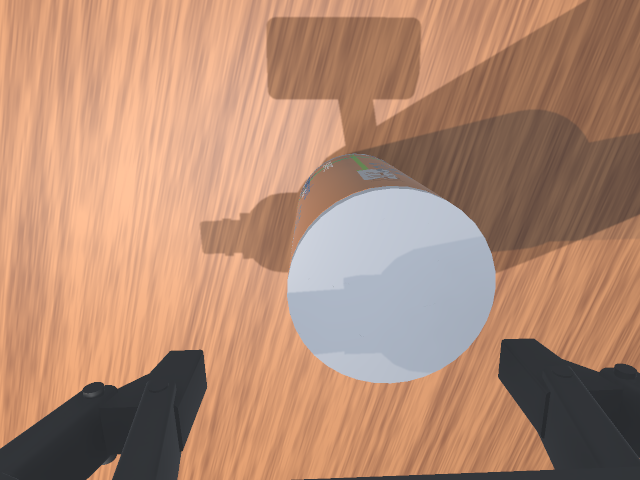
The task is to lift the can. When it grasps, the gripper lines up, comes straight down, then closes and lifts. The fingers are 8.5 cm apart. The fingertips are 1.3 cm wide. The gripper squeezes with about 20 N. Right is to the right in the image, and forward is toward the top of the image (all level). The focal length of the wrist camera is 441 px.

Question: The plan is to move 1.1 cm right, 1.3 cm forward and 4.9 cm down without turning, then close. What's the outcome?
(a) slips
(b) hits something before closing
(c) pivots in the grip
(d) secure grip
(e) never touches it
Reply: d

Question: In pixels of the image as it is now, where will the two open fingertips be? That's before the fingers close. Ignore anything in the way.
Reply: [260, 268] and [478, 261]

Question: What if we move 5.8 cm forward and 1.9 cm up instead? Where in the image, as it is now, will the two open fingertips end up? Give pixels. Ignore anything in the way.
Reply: [164, 175] and [567, 163]

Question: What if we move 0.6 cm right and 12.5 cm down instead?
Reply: [267, 245] and [418, 240]

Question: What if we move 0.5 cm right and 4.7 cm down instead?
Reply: [246, 302] and [463, 295]

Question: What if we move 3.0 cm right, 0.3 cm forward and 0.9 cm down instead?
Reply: [311, 342] and [585, 333]

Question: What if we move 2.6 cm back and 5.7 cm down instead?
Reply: [240, 349] and [438, 343]

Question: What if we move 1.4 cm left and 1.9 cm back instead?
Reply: [162, 426] and [446, 415]
